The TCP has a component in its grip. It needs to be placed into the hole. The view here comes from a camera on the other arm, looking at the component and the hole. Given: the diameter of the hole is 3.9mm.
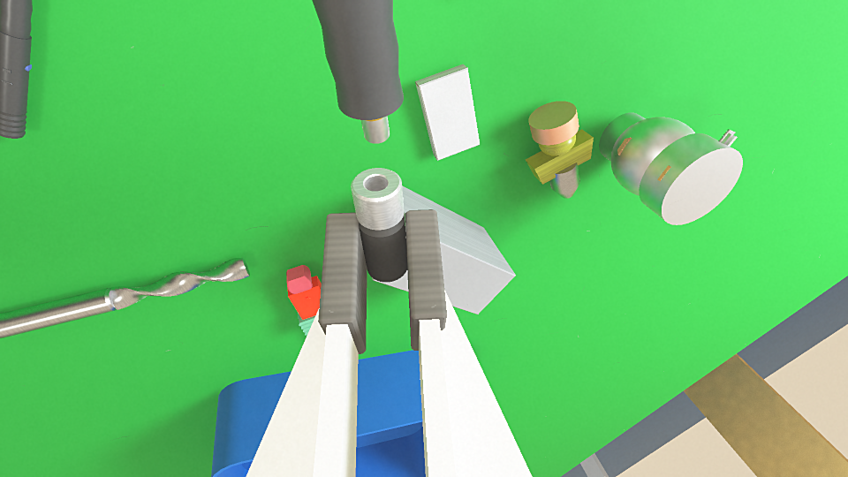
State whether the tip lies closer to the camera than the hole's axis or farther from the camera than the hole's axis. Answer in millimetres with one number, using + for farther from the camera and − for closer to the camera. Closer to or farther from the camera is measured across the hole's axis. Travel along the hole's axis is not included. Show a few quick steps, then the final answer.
Tip at (377, 135), hole at (376, 182)
Gap along the axis ≈ 10.5 mm
Pushed straight in, it lands at (383, 191)
Its miss has a component of 10.0 px closer to the camera
Scale that way ≈ 4.07 px/mm
Offset = 10.0 / 4.07 = 2.5 mm
Answer: -2.5
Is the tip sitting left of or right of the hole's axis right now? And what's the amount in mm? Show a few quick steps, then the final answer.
Tip at (377, 135), hole at (376, 182)
Gap along the axis ≈ 10.5 mm
Pushed straight in, it lands at (383, 191)
Its miss has a component of 6.6 px right
Scale that way ≈ 6.2 px/mm
Offset = 6.6 / 6.2 = 1.1 mm
Answer: right, 1.1 mm
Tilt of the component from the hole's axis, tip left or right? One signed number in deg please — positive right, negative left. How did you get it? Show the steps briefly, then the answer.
Tip at (377, 135)
10 mm back along its center line: (365, 70)
If it were straight, that would be at (368, 65)
The difference has a component of 3.5 px left
At about 8.26 px/mm, that's 3.5 / 8.26 = 0.4 mm
Its back end leans asin(0.4 / 10) = 2° that way, so its tip points right
Answer: 2
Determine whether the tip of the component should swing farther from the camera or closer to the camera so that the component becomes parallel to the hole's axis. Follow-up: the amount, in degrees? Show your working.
Tip at (377, 135)
10 mm back along its center line: (365, 70)
If it were straight, that would be at (368, 65)
The difference has a component of 3.6 px closer to the camera
At about 3.84 px/mm, that's 3.6 / 3.84 = 0.9 mm
Its back end leans asin(0.9 / 10) = 5° that way, so its tip points farther from the camera
Answer: closer, 5 degrees
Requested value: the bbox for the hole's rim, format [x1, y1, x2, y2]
[364, 174, 388, 190]
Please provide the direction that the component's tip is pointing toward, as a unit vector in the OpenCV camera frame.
[0.04, 0.59, 0.81]
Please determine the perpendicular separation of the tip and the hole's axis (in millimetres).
2.7 mm
